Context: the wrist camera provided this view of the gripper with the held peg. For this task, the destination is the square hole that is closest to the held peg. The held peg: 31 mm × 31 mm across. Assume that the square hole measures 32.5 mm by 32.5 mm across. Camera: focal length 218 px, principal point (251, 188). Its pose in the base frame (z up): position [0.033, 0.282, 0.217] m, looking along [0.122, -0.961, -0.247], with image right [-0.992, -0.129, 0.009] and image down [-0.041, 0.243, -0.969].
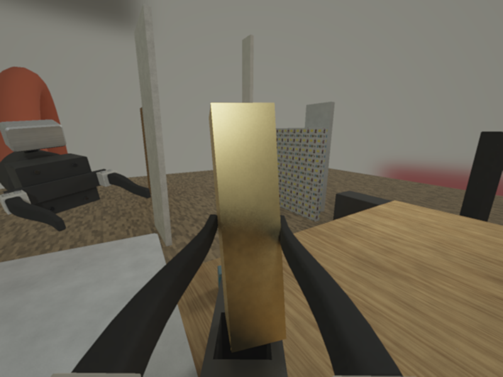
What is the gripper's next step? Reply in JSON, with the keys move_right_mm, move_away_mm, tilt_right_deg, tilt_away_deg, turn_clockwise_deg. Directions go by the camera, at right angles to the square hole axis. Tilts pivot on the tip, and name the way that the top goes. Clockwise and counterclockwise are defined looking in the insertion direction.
{"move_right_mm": -5.9, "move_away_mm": 0.2, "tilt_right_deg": 4, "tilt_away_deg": -8, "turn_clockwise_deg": 13}

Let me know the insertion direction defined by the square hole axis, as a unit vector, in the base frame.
[0.00, 0.00, -1.00]

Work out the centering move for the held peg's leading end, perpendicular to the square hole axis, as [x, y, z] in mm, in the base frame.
[5.8, 0.6, 0.0]

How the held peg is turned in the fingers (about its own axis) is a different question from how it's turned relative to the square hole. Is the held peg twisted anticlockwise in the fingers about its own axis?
yes

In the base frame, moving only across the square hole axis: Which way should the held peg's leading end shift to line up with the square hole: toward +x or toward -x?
+x

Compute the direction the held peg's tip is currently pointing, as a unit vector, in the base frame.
[-0.09, 0.12, -0.99]
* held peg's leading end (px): (253, 325)
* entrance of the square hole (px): (243, 333)
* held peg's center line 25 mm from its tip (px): (250, 287)
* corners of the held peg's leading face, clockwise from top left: (225, 314), (269, 304), (286, 338), (231, 352)
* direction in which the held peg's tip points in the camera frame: [0.06, 0.99, 0.12]
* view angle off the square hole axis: 42 degrees

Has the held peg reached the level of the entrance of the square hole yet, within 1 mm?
no
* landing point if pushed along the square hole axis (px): (253, 333)
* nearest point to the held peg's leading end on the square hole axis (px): (243, 325)
